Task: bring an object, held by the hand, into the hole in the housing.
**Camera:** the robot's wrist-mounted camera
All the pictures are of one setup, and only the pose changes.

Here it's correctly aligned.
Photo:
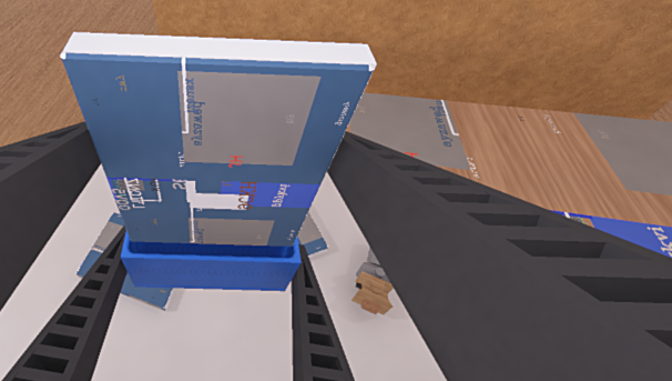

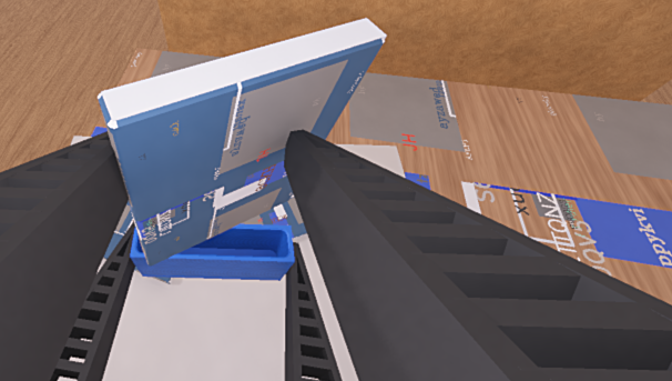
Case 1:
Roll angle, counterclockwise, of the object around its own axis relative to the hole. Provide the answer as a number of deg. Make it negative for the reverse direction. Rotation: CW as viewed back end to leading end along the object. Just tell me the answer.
28

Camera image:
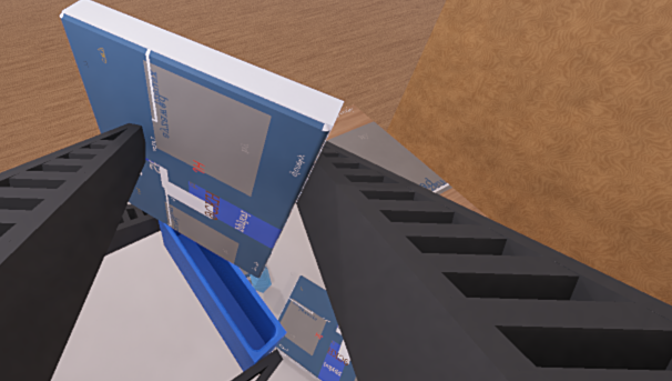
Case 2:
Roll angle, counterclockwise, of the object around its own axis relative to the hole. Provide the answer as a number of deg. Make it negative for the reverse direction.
25

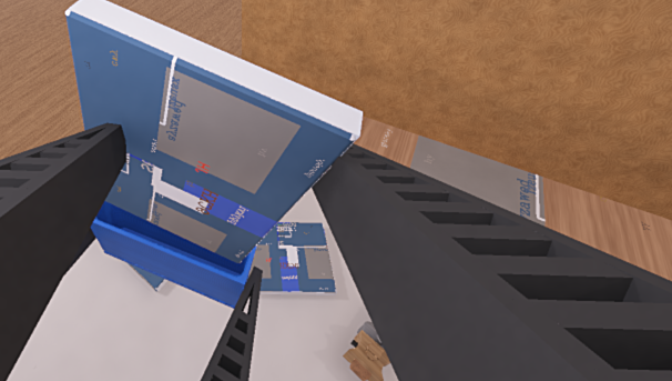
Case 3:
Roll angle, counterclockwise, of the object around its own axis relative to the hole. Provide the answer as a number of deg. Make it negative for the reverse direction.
1
